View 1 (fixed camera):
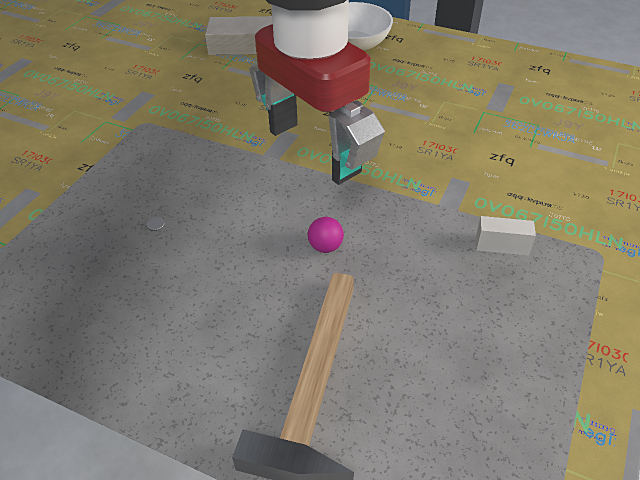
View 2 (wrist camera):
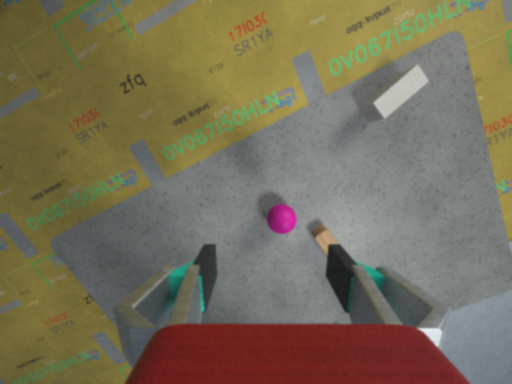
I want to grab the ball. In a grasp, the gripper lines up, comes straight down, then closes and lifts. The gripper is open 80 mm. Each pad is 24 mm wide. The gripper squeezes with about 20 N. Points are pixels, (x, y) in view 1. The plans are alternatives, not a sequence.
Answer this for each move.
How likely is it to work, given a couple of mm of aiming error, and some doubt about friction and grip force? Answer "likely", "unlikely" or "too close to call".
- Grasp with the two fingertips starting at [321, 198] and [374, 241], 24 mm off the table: unlikely
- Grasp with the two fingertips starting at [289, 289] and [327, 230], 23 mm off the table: unlikely
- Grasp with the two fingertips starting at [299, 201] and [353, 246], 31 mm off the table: unlikely
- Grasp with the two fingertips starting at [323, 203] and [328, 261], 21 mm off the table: too close to call
